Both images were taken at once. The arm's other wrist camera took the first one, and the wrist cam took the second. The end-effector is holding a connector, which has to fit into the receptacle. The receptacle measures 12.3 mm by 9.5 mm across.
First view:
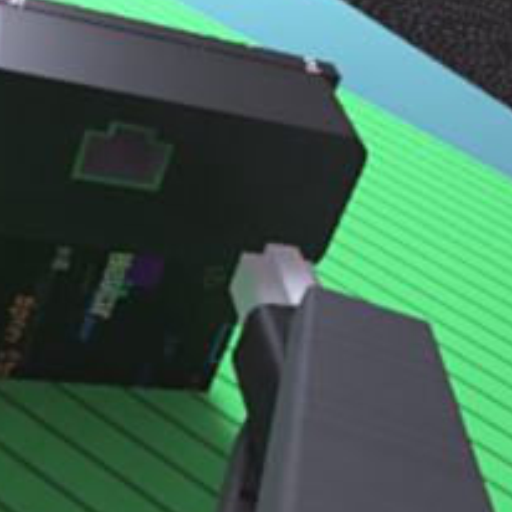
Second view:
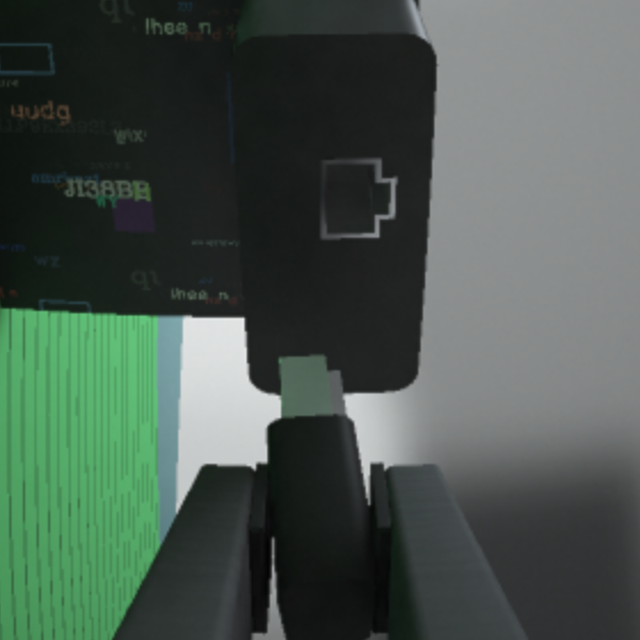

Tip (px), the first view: (270, 273)
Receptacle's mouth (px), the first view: (123, 160)
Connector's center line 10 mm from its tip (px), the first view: (287, 315)
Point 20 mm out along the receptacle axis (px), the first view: (134, 242)
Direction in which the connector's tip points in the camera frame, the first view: [-0.29, -0.38, 0.88]
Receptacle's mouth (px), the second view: (350, 199)
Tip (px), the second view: (302, 383)
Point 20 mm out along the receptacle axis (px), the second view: (359, 280)
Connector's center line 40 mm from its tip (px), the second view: (328, 607)
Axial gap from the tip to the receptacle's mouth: 13 mm
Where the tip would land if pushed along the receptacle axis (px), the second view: (302, 327)
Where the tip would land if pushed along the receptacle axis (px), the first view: (253, 221)

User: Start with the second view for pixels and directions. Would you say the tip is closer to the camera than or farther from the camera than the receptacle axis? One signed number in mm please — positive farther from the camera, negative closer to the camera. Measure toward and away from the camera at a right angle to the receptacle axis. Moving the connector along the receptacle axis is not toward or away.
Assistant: 24

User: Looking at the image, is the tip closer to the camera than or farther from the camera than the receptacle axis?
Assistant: Farther

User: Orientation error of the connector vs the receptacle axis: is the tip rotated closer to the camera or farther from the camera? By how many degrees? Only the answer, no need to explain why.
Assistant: 0°

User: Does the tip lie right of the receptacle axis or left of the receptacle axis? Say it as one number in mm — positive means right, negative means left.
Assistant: -8

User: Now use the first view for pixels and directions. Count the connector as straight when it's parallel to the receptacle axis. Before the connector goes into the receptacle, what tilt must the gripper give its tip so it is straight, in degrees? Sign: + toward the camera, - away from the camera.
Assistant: +3°
